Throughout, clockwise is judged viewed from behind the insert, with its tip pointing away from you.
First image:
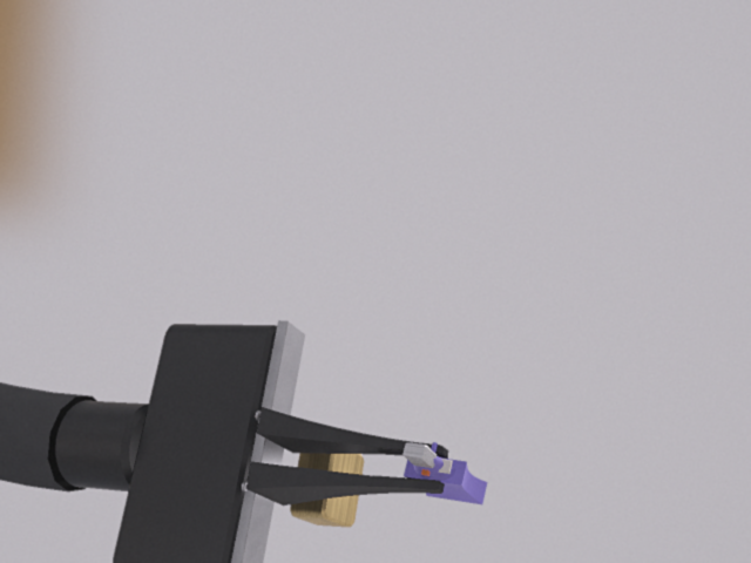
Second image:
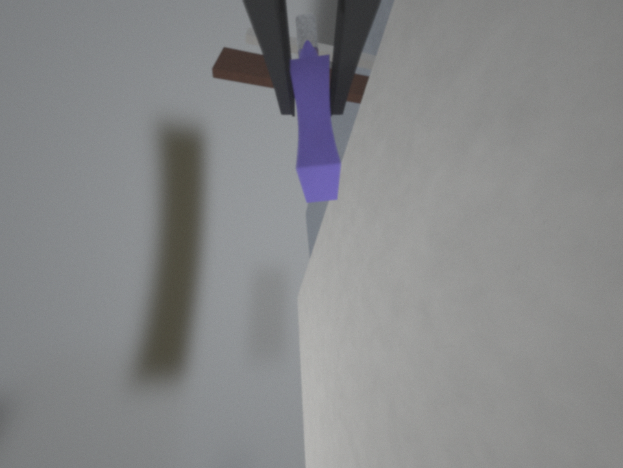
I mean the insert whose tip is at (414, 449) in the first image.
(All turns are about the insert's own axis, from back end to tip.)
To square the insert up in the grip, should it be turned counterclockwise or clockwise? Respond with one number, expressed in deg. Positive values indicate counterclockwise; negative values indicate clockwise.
-4
